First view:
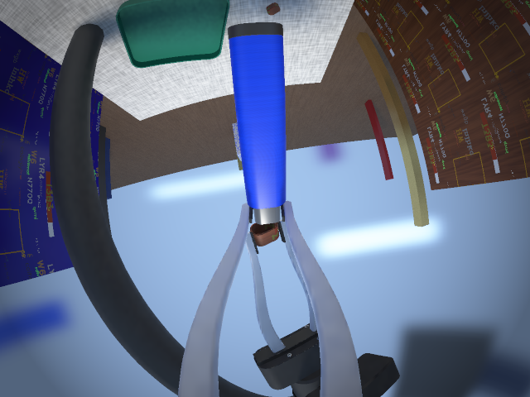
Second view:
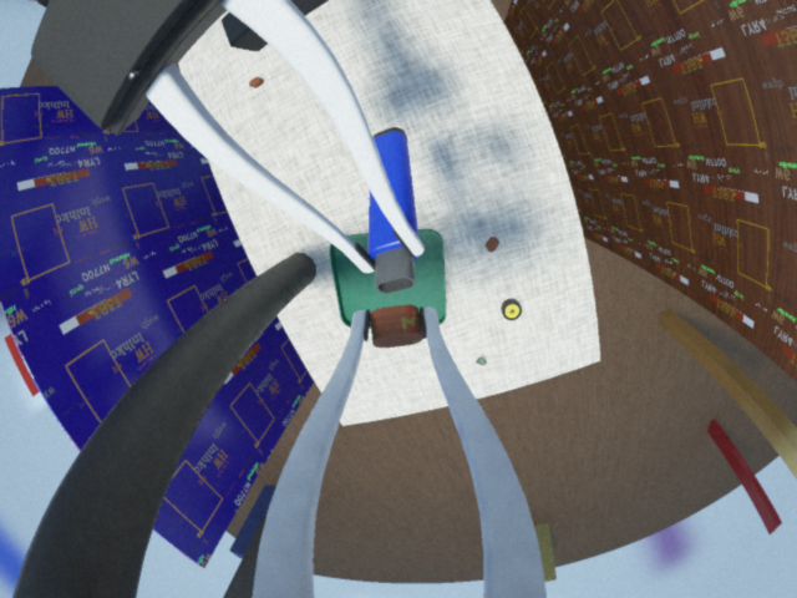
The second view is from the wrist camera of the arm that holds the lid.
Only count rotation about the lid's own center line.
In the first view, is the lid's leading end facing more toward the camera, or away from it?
toward
